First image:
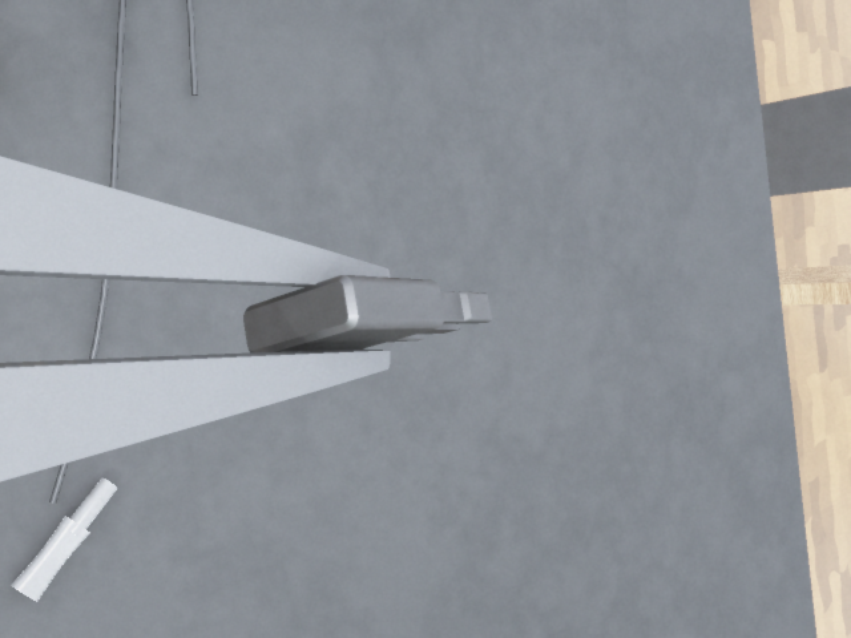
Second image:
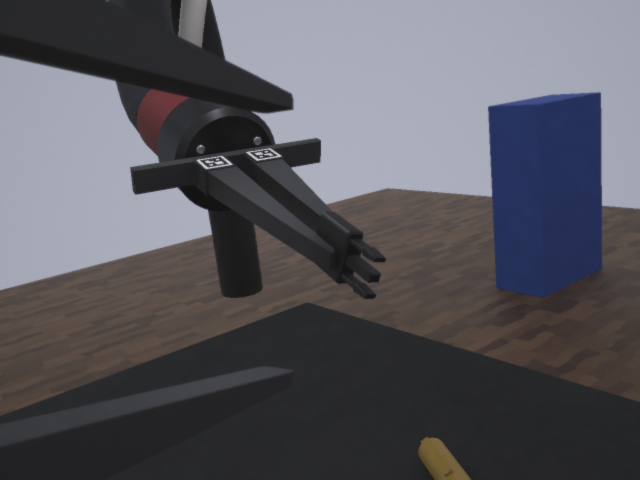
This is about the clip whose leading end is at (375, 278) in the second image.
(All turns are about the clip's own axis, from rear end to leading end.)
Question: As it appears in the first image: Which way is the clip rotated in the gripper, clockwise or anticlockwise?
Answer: Anticlockwise

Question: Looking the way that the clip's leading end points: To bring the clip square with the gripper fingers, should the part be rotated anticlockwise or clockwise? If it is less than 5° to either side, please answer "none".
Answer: Clockwise

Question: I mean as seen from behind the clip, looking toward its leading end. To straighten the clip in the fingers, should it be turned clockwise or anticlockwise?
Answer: Clockwise

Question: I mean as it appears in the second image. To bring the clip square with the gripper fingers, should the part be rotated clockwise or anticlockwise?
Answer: Anticlockwise
